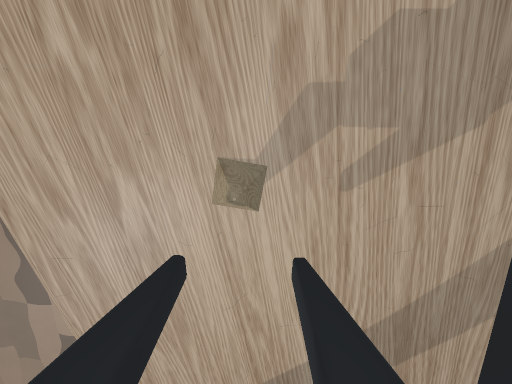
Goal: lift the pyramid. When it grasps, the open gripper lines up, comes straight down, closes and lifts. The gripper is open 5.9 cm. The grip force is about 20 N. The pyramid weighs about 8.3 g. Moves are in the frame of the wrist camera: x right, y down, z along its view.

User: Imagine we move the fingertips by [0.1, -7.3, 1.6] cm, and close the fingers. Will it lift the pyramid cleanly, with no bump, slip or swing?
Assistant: No

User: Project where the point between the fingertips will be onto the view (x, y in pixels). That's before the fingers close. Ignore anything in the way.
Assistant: [242, 143]
